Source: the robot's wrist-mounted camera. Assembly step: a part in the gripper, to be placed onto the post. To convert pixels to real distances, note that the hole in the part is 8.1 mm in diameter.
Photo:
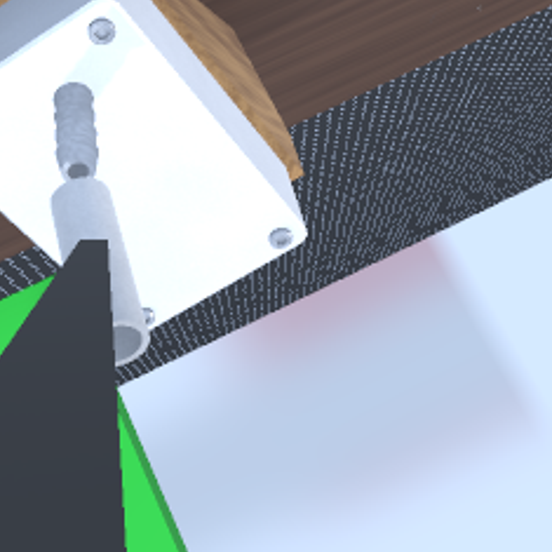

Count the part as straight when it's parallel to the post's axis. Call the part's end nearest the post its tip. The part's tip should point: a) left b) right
b
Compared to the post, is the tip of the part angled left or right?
Left.
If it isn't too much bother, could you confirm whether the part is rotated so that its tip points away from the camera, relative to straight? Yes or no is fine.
No
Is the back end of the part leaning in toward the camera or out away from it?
away
